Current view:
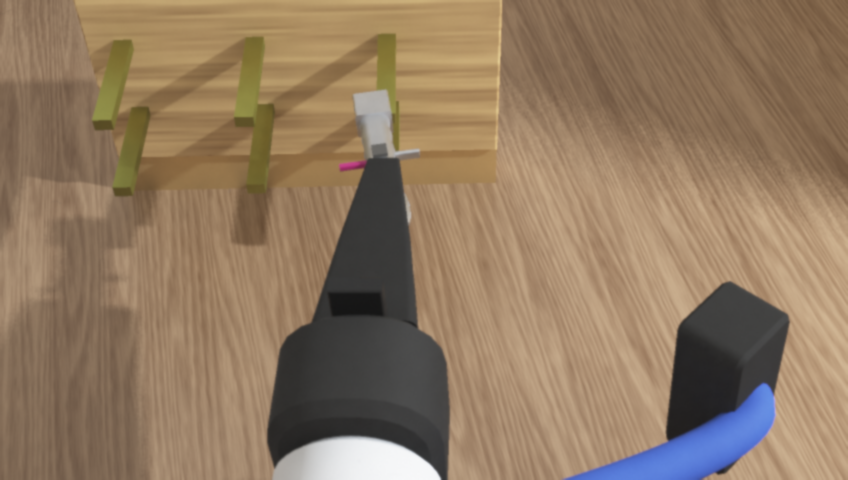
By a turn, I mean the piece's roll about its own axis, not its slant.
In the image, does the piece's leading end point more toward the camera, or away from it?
Away
